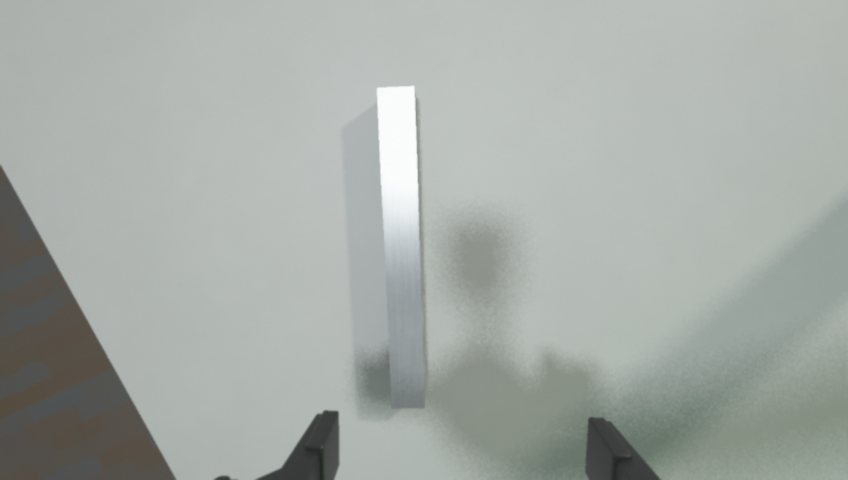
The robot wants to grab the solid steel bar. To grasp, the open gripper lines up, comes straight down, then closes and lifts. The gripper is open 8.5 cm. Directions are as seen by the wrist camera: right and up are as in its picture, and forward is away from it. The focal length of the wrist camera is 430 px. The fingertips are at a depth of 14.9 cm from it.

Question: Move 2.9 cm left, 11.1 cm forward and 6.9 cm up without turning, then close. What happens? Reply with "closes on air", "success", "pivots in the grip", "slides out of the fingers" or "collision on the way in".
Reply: success

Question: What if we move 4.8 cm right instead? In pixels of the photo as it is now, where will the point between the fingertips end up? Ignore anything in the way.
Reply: (600, 441)

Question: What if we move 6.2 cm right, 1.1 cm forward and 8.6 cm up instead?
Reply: (627, 196)

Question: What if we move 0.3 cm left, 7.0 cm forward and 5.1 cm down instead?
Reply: (442, 476)

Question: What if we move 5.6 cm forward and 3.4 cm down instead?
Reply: (451, 457)

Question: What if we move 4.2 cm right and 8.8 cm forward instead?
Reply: (524, 366)

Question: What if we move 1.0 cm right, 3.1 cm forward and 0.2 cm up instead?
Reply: (478, 401)

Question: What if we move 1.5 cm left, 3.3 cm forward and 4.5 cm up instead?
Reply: (418, 299)
